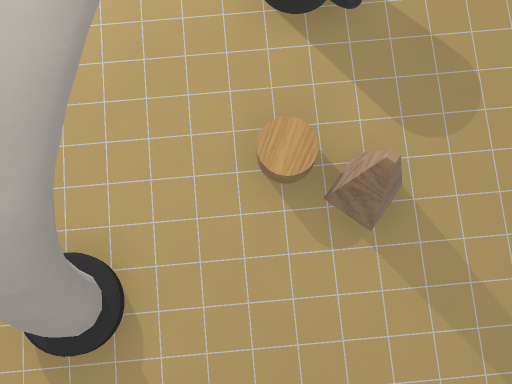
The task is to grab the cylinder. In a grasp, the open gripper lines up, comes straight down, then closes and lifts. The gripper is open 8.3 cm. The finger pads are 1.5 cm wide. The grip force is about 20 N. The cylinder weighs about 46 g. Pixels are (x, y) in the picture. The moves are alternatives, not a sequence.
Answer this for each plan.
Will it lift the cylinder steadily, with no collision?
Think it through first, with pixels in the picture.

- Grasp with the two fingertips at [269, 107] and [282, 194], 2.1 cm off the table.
Way in: clear.
The fingers overlap it by 1.1 cm from their tips.
Width at the pads: 5.4 cm
Once gripped, the pads press on it about 5° from head-on.
Weight: about 46 g
Center of mass: [286, 150], 1.0 cm horizontally from the middle of where it's gripped
The pads can hold that.
Answer: Yes.

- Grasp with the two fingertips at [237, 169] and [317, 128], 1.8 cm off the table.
Way in: clear.
The fingers overlap it by 1.3 cm from their tips.
Width at the pads: 5.5 cm
Once gripped, the pads press on it head-on.
Weight: about 46 g
Center of mass: [286, 150], 0.5 cm horizontally from the middle of where it's gripped
The pads can hold that.
Answer: Yes.

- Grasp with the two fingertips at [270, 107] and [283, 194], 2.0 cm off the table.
Way in: clear.
The fingers overlap it by 1.1 cm from their tips.
Width at the pads: 5.5 cm
Once gripped, the pads press on it about 5° from head-on.
Weight: about 46 g
Center of mass: [286, 150], 0.9 cm horizontally from the middle of where it's gripped
The pads can hold that.
Answer: Yes.

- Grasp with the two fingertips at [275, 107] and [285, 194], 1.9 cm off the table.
Way in: clear.
The fingers overlap it by 1.2 cm from their tips.
Width at the pads: 5.5 cm
Once gripped, the pads press on it head-on.
Weight: about 46 g
Center of mass: [286, 150], 0.5 cm horizontally from the middle of where it's gripped
The pads can hold that.
Answer: Yes.

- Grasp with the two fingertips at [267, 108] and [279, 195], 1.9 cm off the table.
Way in: clear.
The fingers overlap it by 1.2 cm from their tips.
Width at the pads: 5.3 cm
Once gripped, the pads press on it about 10° from head-on.
Weight: about 46 g
Center of mass: [286, 150], 1.3 cm horizontally from the middle of where it's gripped
The pads can hold that.
Answer: Yes.

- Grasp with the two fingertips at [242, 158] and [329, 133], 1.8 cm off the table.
Way in: clear.
The fingers overlap it by 1.3 cm from their tips.
Width at the pads: 5.5 cm
Once gripped, the pads press on it head-on.
Weight: about 46 g
Center of mass: [286, 150], 0.3 cm horizontally from the middle of where it's gripped
The pads can hold that.
Answer: Yes.
